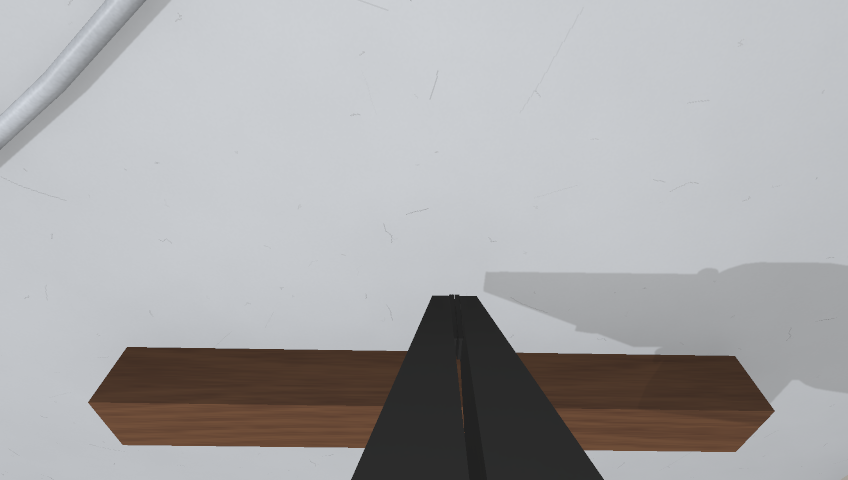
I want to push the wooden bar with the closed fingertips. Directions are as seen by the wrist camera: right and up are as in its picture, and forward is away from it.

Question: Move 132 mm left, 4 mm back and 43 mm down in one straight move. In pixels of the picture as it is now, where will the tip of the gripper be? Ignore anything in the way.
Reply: (1, 454)

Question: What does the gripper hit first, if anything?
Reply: Nothing
